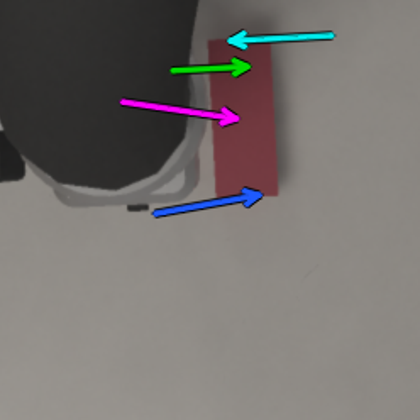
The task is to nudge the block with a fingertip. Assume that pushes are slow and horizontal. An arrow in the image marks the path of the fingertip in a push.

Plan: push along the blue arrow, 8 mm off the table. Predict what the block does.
It slides, and turns counterclockwise by about 25° (seen from above).
